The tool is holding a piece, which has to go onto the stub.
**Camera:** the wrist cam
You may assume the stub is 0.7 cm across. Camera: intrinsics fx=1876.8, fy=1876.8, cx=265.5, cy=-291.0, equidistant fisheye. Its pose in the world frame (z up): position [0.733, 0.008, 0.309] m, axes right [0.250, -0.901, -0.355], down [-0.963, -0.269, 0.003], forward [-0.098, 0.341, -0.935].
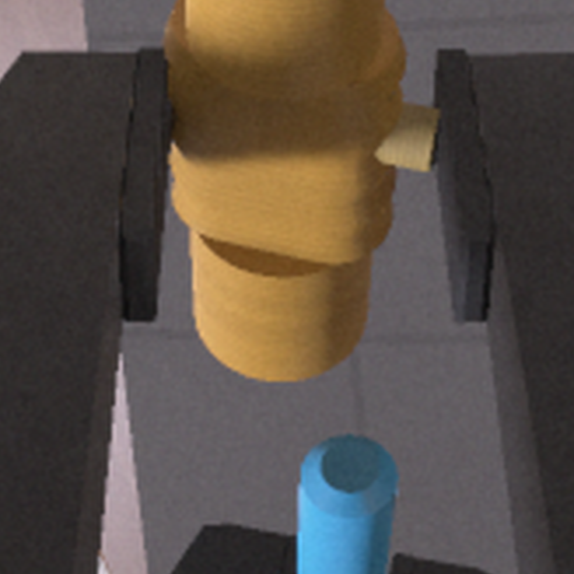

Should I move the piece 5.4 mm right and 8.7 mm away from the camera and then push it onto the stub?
No. That move goes the wrong way. Move the piece 5.4 mm right and 8.7 mm toward the camera. Then push it straight on.

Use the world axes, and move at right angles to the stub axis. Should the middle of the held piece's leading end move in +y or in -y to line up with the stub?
-y

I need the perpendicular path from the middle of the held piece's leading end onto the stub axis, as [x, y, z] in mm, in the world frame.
[-3.4, -8.3, 4.9]

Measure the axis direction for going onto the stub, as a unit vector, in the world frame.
[-0.82, 0.00, -0.57]
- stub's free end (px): [350, 467]
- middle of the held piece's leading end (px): [281, 311]
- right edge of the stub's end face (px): [380, 468]
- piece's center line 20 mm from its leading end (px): [283, 138]
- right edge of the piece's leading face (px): [367, 314]
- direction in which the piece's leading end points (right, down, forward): [0.00, 0.78, 0.62]

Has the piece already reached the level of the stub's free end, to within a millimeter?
no
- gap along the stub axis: 6.9 mm
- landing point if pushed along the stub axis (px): [280, 362]
